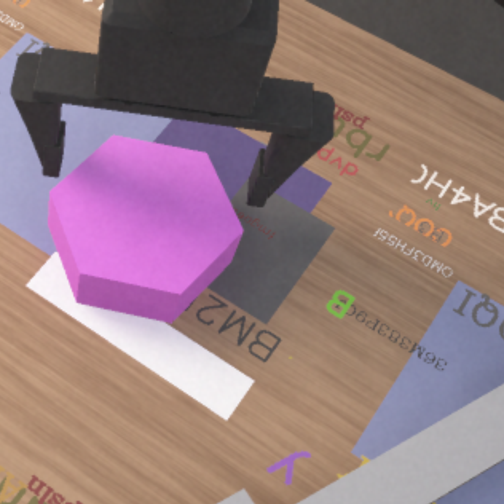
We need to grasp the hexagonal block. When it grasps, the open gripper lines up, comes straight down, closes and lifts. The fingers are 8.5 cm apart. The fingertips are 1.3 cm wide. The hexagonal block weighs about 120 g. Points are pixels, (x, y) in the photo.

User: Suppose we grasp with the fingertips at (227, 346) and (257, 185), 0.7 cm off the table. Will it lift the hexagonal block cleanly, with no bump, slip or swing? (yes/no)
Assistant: no
